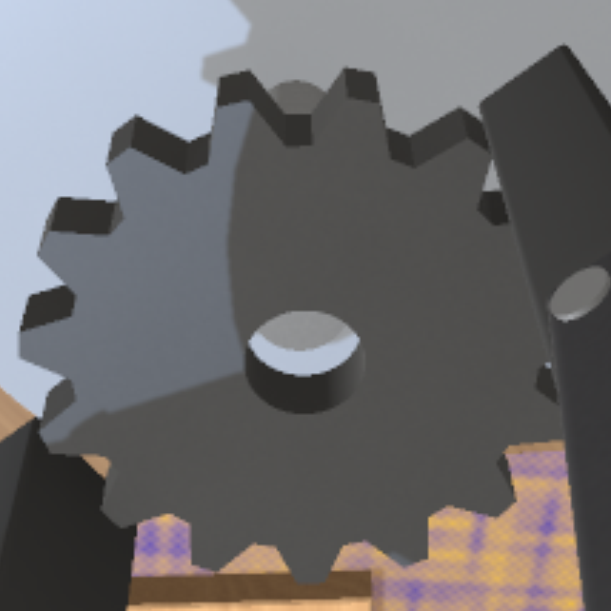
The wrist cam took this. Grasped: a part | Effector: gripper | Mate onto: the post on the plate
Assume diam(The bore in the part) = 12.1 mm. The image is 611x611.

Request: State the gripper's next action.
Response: It's lined up and straight, so slide it straight on.

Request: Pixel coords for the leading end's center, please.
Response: (303, 325)

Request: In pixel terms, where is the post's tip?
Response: (299, 307)

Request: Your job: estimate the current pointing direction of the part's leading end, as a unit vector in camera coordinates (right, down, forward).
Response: [-0.01, -0.55, 0.83]

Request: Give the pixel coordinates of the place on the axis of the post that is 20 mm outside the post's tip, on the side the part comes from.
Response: (302, 412)

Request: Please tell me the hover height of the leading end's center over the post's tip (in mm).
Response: 4.1 mm

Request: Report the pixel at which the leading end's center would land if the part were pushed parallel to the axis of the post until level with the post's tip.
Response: (303, 305)

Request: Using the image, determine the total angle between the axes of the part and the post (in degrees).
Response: 0°
